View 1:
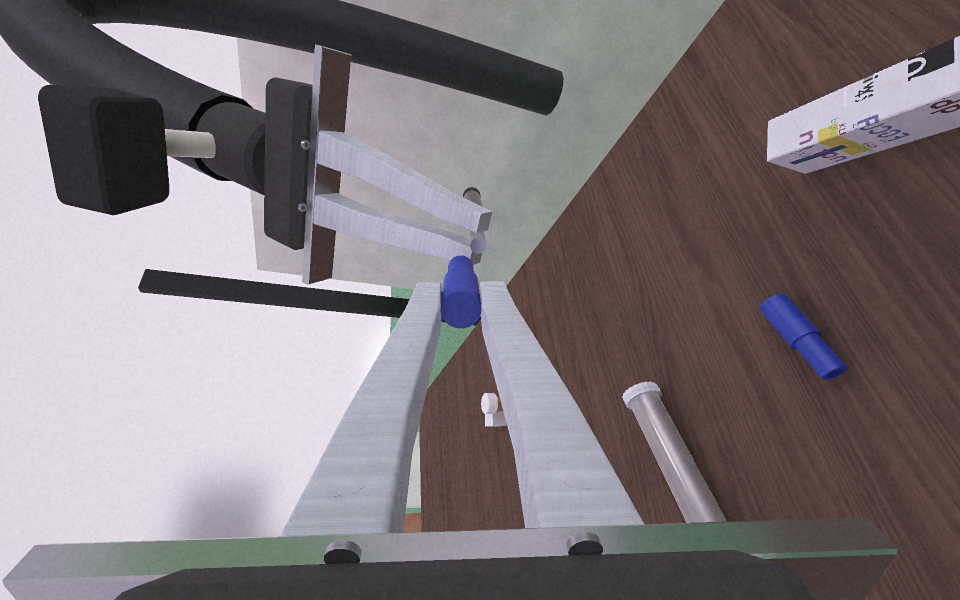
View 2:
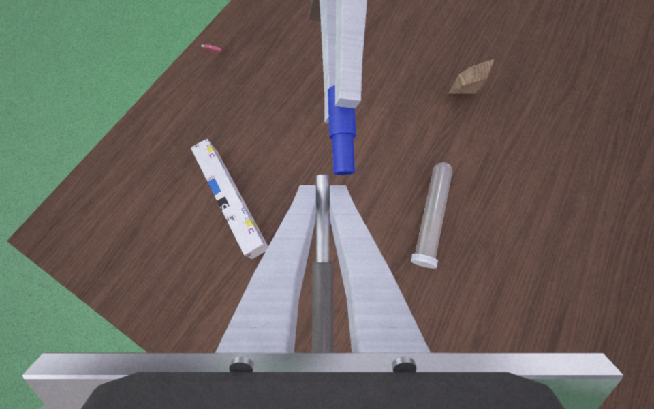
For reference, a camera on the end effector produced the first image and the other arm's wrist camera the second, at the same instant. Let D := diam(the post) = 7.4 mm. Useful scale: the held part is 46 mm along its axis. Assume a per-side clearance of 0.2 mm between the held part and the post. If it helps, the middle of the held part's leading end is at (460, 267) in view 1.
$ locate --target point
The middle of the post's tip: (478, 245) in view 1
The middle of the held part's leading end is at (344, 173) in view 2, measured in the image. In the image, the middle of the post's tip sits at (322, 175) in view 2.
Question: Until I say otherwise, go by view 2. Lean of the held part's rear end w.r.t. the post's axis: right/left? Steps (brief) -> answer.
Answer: Leading end at (344, 173)
30 mm back along its center line: (341, 119)
If it were straight, that would be at (343, 119)
The difference has a component of 2.0 px left
At about 1.83 px/mm, that's 2.0 / 1.83 = 1.1 mm
Its rear end leans asin(1.1 / 30) = 2° that way, so its leading end points right
So: left
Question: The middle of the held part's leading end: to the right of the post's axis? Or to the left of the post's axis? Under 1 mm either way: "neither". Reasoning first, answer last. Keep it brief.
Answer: Leading end at (344, 173), post at (322, 175)
Gap along the axis ≈ 0.4 mm
Pushed straight on, it lands at (344, 174)
Its miss has a component of 21.4 px right
Scale that way ≈ 1.83 px/mm
Offset = 21.4 / 1.83 = 11.7 mm
So: right
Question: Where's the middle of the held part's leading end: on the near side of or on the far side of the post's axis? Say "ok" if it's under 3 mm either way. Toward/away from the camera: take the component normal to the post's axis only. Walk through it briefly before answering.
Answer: View 2: leading end at (344, 173), post at (322, 175)
View 1: leading end at (460, 267), post at (478, 245)
Let g be the gap along the axis, d the offset away from view 2's camera, and s the offset to the right in view 2
s ≈ 11.7 mm
In view 2 it looks 1.4 mm out along the axis: 0.98 g - 0.18 d + 0.01 s = 1.4
In view 1 it looks -9.3 mm across the axis (right is positive): 0.92 d - 0.38 s = -9.3
Solving: g = 0.3 mm, d = -5.3 mm
So: near side
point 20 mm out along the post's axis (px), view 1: (480, 261)
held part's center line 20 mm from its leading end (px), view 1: (460, 283)
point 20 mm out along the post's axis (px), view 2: (322, 140)
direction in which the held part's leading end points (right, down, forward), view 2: [0.04, 1.00, -0.08]
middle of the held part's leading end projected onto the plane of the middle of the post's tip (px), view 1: (460, 266)
